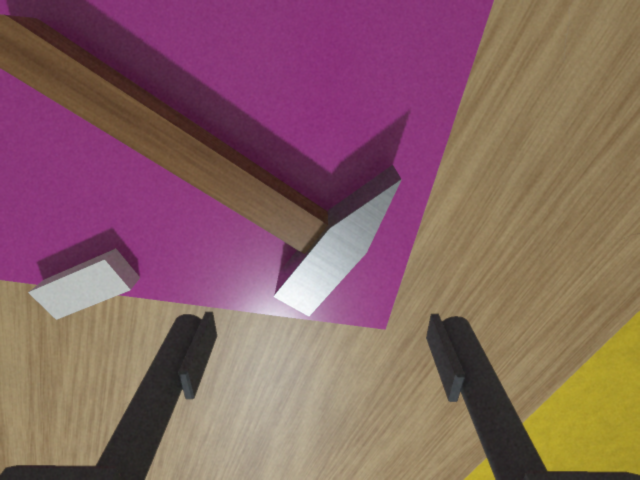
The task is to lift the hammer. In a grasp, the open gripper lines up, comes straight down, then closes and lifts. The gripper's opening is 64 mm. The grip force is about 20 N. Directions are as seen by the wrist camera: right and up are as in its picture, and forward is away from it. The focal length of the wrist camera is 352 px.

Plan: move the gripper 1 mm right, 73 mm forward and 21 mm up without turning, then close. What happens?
The fingers miss it, and close on air.

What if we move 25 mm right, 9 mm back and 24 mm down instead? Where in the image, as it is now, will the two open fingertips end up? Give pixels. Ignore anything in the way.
[295, 418] and [528, 420]

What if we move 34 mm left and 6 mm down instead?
[104, 342] and [316, 344]
